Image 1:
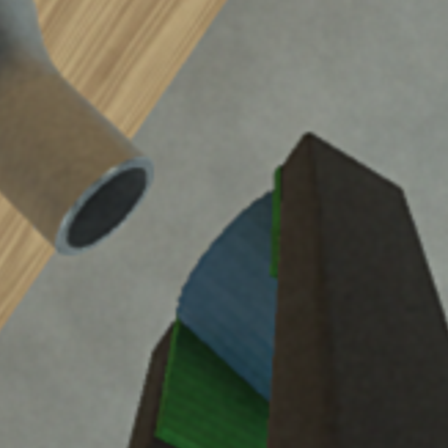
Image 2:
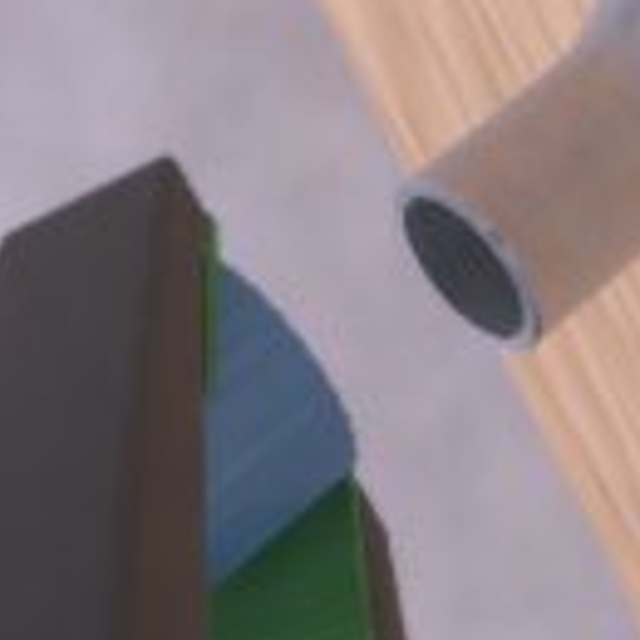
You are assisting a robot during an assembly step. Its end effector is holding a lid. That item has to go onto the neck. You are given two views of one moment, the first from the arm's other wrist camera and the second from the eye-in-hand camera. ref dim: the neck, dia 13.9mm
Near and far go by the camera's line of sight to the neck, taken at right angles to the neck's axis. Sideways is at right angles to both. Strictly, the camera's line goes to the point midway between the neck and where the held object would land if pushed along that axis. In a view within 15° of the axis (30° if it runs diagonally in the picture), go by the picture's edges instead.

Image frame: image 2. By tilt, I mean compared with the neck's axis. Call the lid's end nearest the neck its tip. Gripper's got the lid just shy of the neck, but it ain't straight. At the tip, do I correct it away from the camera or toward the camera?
Away
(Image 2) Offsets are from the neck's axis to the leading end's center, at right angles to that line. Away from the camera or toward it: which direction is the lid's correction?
Toward the camera.
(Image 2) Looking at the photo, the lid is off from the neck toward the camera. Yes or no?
No
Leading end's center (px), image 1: [238, 252]
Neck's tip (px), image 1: [107, 208]
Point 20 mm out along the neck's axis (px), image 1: [236, 332]
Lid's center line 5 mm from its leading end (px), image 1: [270, 281]
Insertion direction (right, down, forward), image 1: [-0.72, -0.60, 0.34]
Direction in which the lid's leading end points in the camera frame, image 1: [-0.74, -0.58, 0.33]
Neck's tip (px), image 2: [462, 268]
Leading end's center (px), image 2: [262, 358]
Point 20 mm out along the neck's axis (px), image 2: [235, 452]
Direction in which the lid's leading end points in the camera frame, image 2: [0.74, -0.55, 0.40]
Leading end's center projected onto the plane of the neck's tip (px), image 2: [378, 266]
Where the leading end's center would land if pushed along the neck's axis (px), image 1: [171, 190]
